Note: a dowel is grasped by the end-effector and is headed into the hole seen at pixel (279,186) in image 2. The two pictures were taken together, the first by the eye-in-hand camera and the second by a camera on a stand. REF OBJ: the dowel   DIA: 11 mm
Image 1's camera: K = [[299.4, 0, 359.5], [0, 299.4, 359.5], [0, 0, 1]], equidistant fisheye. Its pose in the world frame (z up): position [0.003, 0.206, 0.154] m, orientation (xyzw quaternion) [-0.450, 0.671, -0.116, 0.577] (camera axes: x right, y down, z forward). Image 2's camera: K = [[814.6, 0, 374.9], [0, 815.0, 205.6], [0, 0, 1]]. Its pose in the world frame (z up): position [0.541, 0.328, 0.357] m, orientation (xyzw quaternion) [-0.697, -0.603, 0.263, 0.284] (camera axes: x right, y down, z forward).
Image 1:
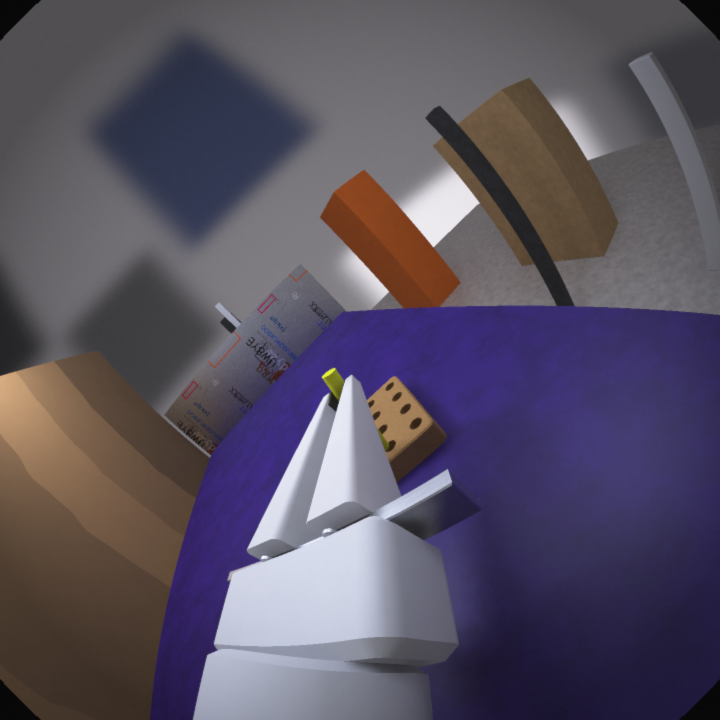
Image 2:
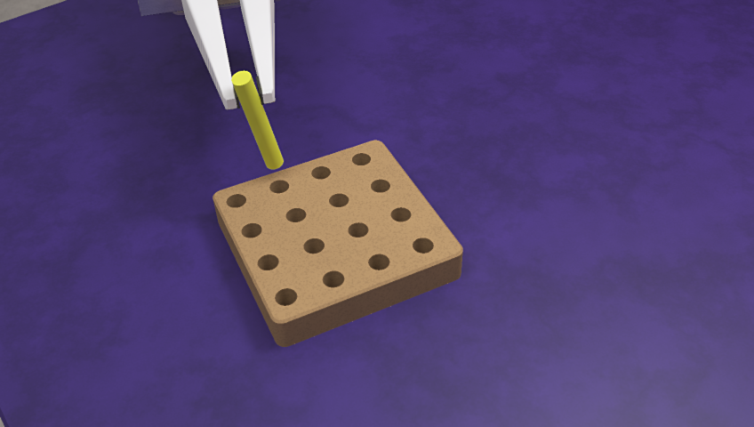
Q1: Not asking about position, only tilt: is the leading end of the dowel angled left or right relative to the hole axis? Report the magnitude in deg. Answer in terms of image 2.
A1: 9° right
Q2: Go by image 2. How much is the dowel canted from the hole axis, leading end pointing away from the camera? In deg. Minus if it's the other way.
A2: 7
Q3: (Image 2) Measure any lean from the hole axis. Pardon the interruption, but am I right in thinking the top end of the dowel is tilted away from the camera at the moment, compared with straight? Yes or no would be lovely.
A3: No
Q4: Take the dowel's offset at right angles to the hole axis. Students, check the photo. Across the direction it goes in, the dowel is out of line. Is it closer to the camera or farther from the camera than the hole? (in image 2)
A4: Farther
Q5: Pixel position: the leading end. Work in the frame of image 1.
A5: [382, 447]
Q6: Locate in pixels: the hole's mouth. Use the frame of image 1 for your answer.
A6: [389, 446]
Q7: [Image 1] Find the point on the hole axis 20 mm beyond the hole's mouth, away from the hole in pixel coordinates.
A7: [373, 431]
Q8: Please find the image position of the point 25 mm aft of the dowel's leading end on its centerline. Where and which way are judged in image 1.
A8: [365, 423]
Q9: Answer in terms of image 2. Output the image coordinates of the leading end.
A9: [274, 162]
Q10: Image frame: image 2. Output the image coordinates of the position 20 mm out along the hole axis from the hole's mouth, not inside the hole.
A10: [275, 161]
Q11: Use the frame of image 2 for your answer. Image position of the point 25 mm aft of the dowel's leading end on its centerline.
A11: [263, 134]
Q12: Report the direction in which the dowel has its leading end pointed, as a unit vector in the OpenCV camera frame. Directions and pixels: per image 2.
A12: [0.16, 0.60, 0.79]
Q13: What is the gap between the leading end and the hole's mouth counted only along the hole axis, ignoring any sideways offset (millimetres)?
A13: 10.3
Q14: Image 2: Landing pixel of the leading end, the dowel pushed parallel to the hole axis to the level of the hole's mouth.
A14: [276, 175]
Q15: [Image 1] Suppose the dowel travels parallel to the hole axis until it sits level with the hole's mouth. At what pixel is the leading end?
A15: [391, 455]
